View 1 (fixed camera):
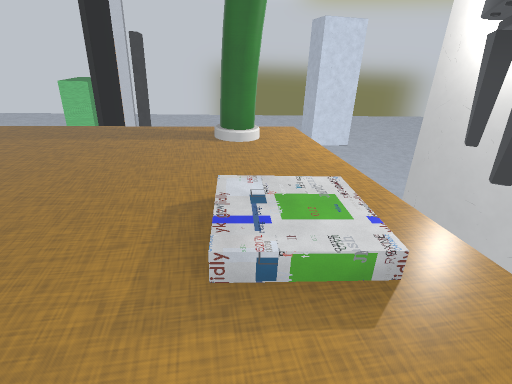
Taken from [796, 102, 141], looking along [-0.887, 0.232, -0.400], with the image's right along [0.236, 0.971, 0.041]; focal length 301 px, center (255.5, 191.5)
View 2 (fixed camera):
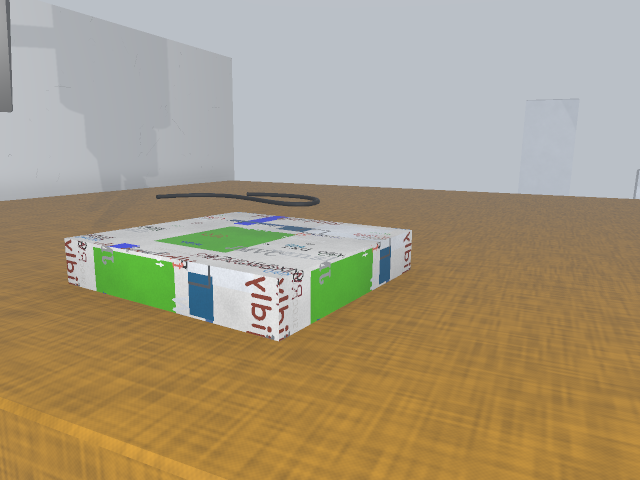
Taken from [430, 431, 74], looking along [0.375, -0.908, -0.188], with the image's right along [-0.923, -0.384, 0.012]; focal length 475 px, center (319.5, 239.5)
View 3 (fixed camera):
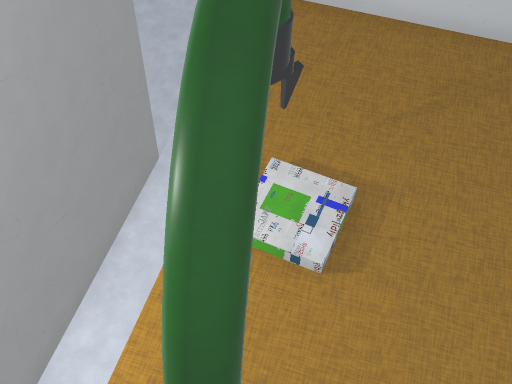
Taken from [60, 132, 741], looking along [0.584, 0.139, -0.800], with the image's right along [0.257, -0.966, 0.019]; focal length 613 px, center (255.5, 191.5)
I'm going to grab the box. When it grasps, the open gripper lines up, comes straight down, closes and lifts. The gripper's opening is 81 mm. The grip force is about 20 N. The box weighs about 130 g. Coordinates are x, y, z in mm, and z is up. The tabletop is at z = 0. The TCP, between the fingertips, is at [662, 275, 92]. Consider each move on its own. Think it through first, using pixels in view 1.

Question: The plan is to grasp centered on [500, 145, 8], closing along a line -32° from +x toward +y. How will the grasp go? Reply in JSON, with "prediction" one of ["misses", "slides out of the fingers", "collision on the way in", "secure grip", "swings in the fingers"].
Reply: Open fingertips: [207, 209] and [238, 181]
Their height above the table: 8 mm
Way in: clear.
The fingers overlap it by 18 mm from their tips.
They meet a corner or a slope.
That's too steep for friction to hold.
Answer: {"prediction": "slides out of the fingers"}

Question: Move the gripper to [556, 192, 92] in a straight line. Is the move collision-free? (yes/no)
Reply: Path of the gripper's tip: [481, 161] to [289, 125]
Height above the table: 92 mm to 92 mm
Nothing is in the way.
Answer: yes
